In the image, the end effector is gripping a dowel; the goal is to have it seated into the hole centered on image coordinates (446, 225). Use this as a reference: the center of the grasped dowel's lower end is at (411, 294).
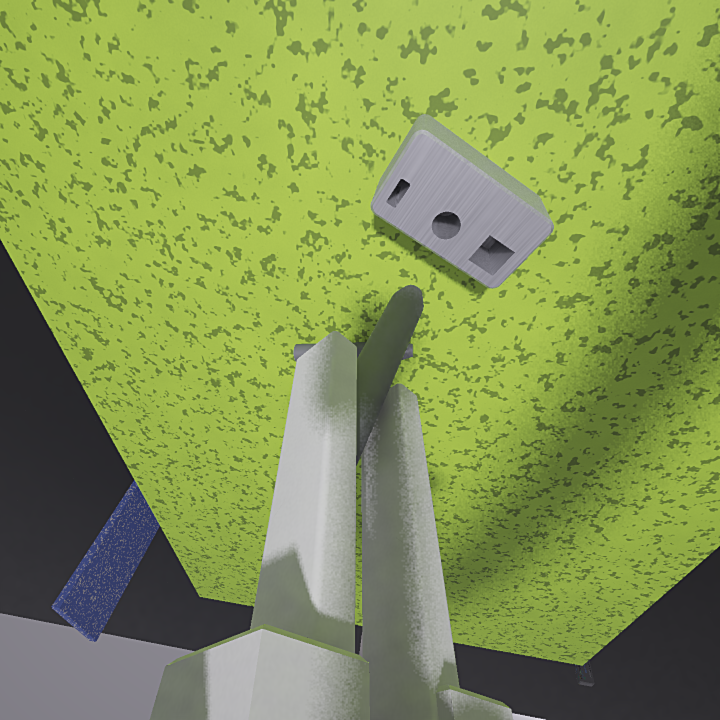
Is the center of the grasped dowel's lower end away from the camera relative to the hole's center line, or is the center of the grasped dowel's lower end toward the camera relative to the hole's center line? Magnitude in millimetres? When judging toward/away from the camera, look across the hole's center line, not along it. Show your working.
Leading end at (411, 294), hole at (446, 225)
Gap along the axis ≈ 51.3 mm
Pushed straight in, it lands at (417, 241)
Its miss has a component of 15.7 px away from the camera
Scale that way ≈ 1.95 px/mm
Offset = 15.7 / 1.95 = 8.1 mm
=> 8.1 mm away
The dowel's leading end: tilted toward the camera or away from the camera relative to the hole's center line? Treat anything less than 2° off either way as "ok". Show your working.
Leading end at (411, 294)
50 mm back along its center line: (374, 370)
If it were straight, that would be at (402, 376)
The difference has a component of 2.4 px toward the camera
At about 2.36 px/mm, that's 2.4 / 2.36 = 1.0 mm
Its rear end leans asin(1.0 / 50) = 1° that way, so its leading end points away from the camera
=> ok
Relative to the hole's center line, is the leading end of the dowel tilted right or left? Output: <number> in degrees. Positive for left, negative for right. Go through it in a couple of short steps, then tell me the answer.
Leading end at (411, 294)
50 mm back along its center line: (374, 370)
If it were straight, that would be at (402, 376)
The difference has a component of 28.3 px left
At about 3.14 px/mm, that's 28.3 / 3.14 = 9.0 mm
Its rear end leans asin(9.0 / 50) = 10° that way, so its leading end points right
=> -10
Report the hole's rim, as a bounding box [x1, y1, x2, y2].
[431, 211, 460, 239]
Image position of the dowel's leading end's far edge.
(411, 303)
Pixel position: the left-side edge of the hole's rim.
(431, 225)
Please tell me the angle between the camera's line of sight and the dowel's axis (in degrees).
32
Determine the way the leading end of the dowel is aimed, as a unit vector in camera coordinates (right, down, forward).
[0.33, -0.59, 0.74]
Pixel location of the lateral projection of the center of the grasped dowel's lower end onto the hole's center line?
(446, 277)
